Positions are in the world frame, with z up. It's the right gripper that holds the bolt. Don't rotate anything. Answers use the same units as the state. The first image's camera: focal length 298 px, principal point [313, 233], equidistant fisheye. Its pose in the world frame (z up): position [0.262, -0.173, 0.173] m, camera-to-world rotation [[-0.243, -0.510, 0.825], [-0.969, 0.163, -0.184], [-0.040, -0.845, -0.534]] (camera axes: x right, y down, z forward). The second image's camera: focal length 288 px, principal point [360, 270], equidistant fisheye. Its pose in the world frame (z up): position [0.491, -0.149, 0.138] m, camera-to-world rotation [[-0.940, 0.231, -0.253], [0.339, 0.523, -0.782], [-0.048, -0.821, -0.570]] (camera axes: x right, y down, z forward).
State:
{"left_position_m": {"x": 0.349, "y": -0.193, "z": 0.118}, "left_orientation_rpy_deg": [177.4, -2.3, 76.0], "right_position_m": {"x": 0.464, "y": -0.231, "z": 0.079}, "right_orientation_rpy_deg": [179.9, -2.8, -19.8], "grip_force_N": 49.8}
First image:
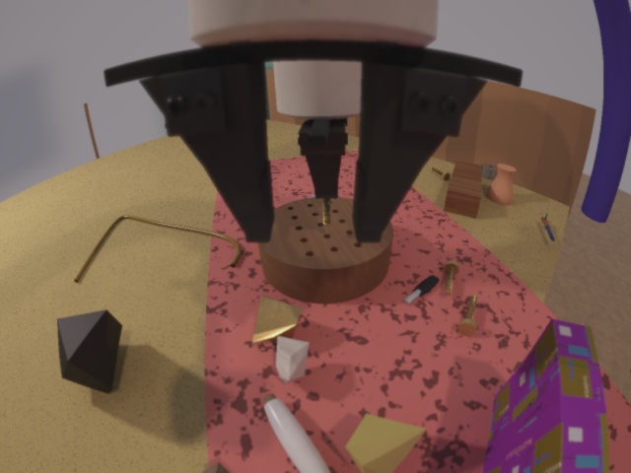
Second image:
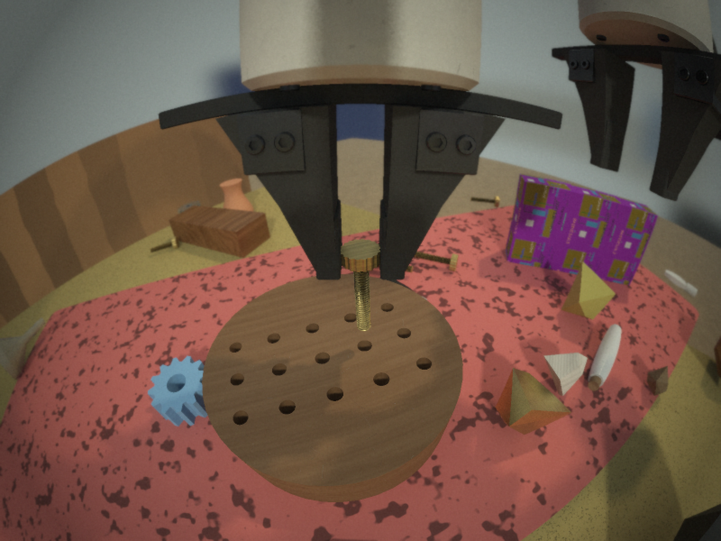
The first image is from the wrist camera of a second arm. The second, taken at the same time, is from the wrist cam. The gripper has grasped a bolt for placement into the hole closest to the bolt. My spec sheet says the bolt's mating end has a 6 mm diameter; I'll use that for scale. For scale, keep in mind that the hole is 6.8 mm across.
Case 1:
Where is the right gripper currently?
{"x": 0.464, "y": -0.231, "z": 0.079}
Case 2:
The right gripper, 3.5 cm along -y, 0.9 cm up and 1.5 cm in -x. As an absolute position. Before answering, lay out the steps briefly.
Now at {"x": 0.464, "y": -0.231, "z": 0.079}
Move by {"x": -0.015, "y": -0.035, "z": 0.009}
x: 0.464 - 0.015 = 0.449
y: -0.231 - 0.035 = -0.266
z: 0.079 + 0.009 = 0.088
Answer: {"x": 0.449, "y": -0.266, "z": 0.088}
